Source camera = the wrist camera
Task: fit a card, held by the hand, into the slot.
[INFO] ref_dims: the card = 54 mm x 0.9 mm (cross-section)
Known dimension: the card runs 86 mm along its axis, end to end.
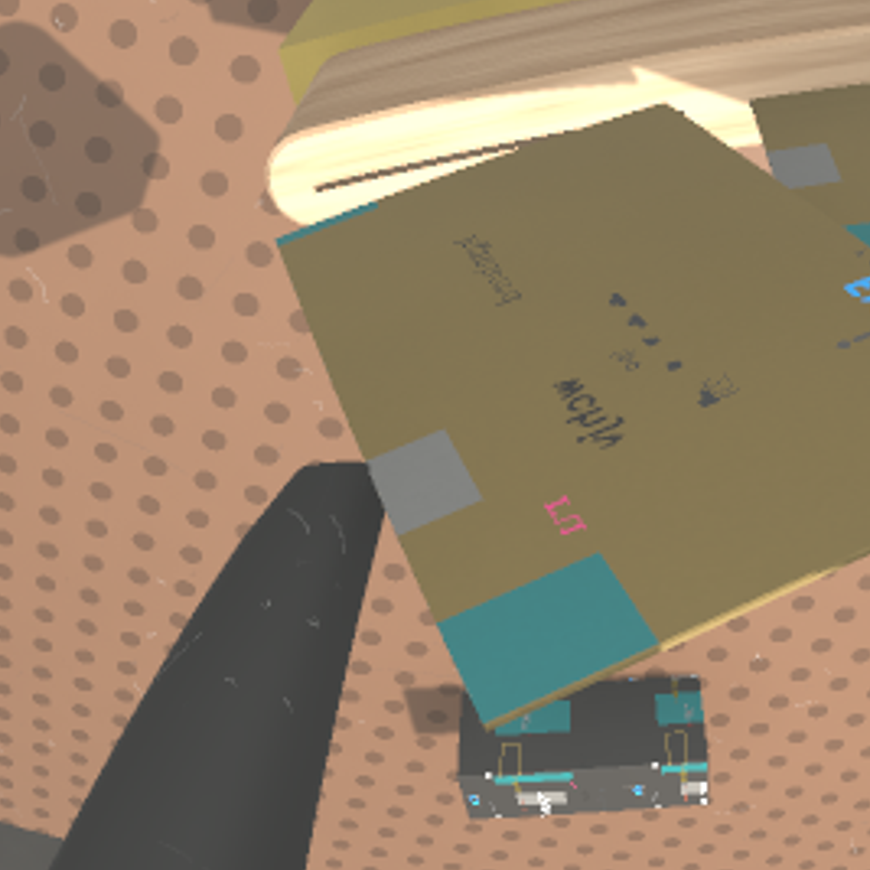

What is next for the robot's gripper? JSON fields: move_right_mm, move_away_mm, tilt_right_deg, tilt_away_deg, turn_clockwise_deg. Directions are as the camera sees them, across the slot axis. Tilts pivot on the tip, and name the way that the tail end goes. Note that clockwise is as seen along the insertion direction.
{"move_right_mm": 2.1, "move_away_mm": 4.3, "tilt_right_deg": -20, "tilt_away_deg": 8, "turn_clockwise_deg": -1}
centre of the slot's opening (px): (493, 149)
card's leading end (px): (474, 166)
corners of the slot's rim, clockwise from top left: (319, 184), (675, 111), (676, 119), (321, 191)
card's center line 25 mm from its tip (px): (539, 240)
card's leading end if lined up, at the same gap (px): (485, 198)
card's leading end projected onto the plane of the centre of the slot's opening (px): (484, 119)
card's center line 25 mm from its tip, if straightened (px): (457, 260)
